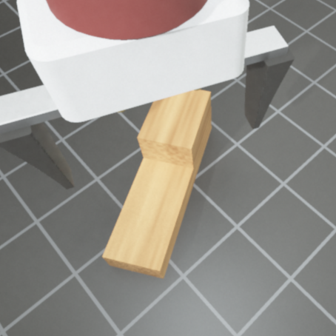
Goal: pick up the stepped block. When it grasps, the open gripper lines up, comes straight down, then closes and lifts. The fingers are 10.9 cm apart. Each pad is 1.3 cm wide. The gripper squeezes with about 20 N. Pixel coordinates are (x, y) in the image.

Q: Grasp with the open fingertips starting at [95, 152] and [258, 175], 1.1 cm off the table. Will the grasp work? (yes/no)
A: yes
